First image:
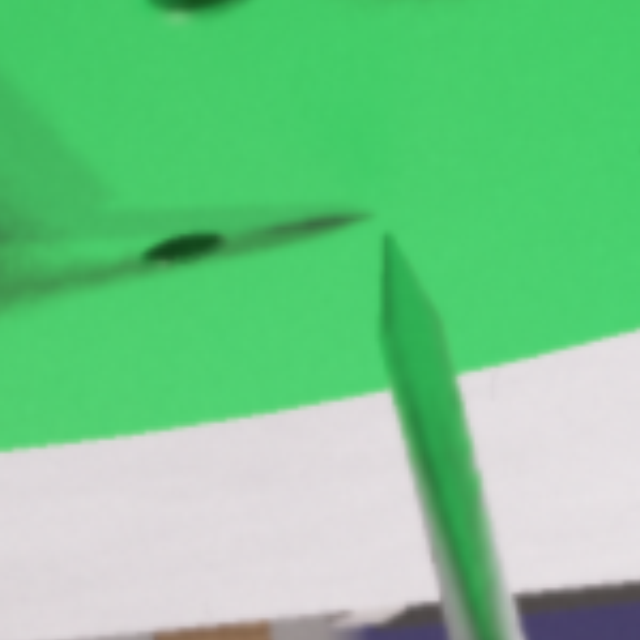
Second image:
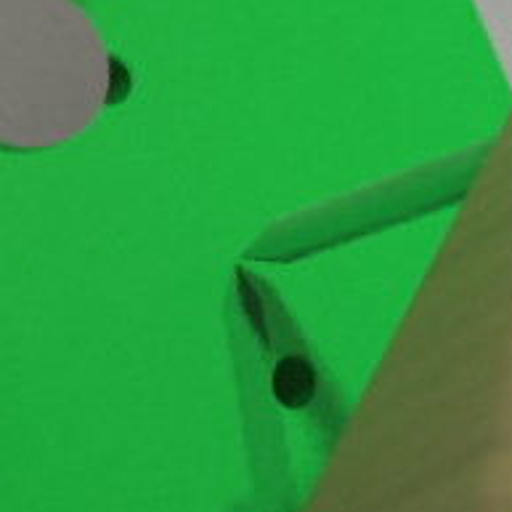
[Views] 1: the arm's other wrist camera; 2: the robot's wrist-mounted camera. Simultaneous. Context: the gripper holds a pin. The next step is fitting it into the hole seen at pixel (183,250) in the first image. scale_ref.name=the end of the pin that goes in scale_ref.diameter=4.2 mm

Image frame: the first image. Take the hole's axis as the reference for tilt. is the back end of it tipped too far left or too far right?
left

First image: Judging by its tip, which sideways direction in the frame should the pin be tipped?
Left

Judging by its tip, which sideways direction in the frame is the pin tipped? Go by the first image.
Right

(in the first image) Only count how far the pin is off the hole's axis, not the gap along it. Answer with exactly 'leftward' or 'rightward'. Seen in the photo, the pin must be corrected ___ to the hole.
leftward

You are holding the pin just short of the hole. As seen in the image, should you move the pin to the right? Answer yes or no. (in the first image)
No

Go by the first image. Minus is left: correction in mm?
-12.1 mm

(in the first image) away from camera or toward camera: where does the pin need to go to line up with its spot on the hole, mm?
toward camera, 3.4 mm
